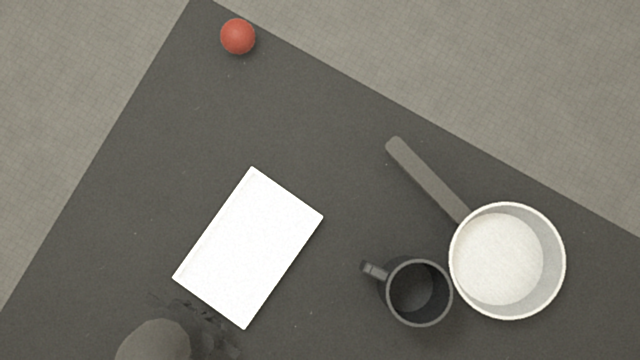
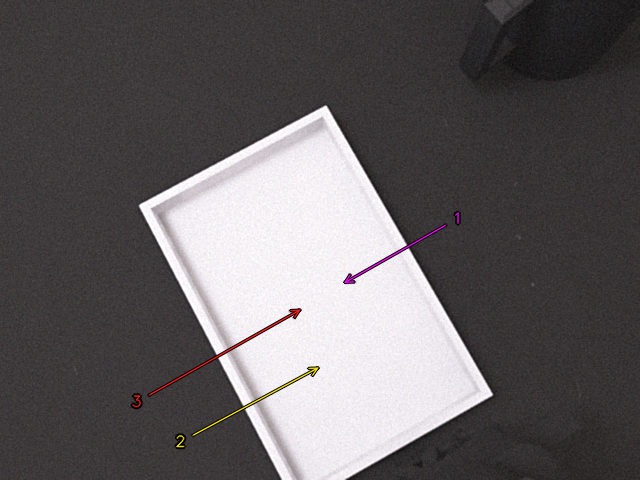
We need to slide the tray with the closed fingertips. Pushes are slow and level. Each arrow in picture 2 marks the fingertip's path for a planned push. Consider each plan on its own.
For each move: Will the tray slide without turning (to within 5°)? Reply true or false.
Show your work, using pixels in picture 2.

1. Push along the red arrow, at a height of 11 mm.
Center of mass: [312, 300]
Path: [149, 395] to [299, 310]
Looking along the push, its line passes 2 mm right of the center of mass.
That leaves almost no lever to turn it.
Answer: true

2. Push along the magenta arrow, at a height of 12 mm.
Center of mass: [312, 300]
Path: [445, 225] to [345, 282]
Looking along the push, its line passes 1 mm left of the center of mass.
That leaves almost no lever to turn it.
Answer: true
